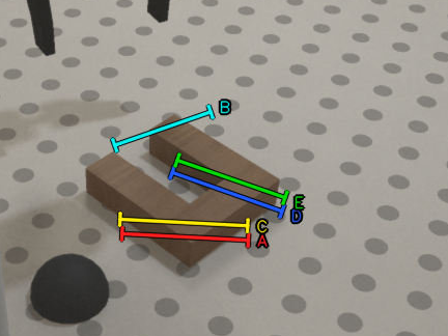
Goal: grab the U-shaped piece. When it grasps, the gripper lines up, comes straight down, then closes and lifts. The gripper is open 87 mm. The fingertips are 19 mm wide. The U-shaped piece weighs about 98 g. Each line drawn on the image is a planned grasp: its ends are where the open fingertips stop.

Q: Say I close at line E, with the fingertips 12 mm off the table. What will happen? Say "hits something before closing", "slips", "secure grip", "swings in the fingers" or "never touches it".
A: hits something before closing
